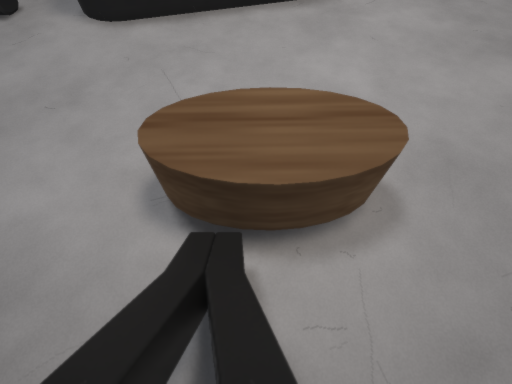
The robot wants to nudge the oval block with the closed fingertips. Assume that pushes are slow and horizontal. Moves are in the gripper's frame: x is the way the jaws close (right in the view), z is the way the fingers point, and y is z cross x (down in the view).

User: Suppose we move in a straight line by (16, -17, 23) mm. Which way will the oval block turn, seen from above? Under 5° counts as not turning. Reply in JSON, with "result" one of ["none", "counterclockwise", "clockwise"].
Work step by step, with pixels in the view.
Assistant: The push goes from (216, 250) to (256, 188).
In the view, it goes mostly up.
The center of mass is at (271, 159). Projected to the push's height, it's at (270, 166).
The push's line passes through the center of mass.
Pushing up, through the center of mass, slides it with almost no turn.
Answer: {"result": "none"}
